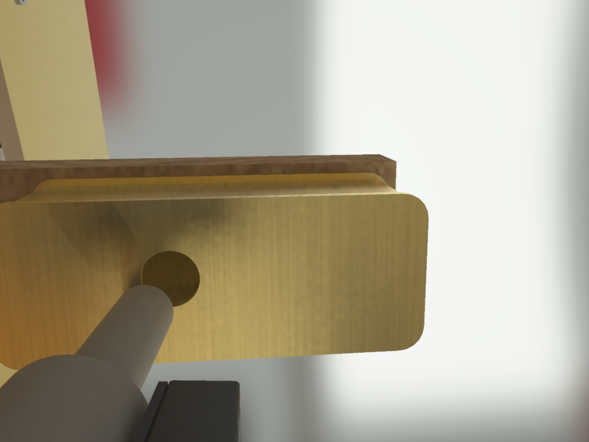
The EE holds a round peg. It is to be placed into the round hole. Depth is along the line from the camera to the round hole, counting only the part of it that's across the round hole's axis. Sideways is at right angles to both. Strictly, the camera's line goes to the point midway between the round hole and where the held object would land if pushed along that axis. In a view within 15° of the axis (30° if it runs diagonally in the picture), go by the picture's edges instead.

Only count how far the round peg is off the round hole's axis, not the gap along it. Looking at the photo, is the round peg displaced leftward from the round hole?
Yes

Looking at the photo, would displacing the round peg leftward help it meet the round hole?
No

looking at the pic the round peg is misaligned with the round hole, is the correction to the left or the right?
to the right

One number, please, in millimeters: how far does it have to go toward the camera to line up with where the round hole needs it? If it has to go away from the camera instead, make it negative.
+6.8 mm

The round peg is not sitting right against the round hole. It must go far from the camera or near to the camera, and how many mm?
Near to the camera, by 6.8 mm.

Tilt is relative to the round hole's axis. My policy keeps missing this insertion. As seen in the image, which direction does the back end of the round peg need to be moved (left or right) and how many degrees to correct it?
Right, 4 degrees

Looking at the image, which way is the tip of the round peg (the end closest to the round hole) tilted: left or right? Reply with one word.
right

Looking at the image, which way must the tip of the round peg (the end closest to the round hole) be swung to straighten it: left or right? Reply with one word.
left
